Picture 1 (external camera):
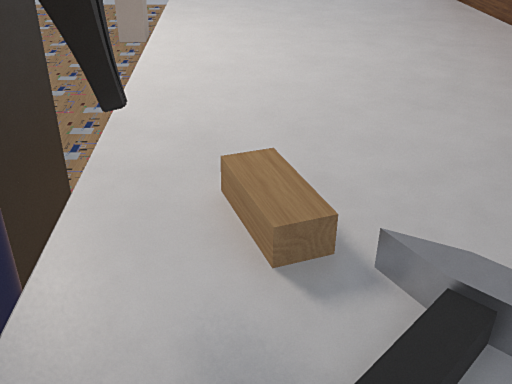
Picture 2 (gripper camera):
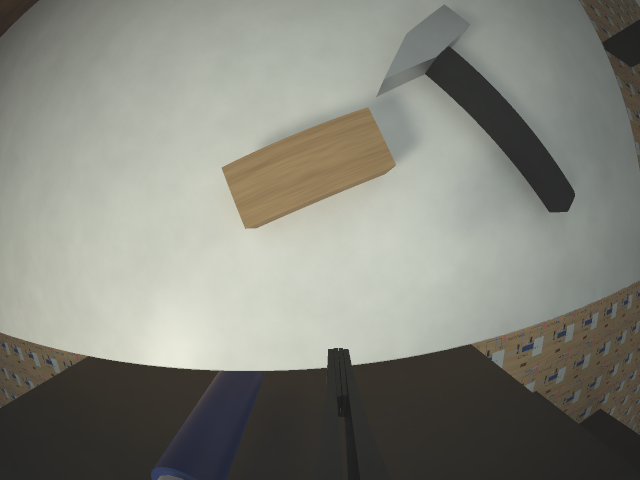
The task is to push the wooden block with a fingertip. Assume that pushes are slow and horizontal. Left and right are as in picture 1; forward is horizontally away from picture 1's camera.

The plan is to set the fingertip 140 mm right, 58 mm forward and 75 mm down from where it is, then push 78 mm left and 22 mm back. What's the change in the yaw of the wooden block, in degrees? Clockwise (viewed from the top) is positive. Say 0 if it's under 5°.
-50
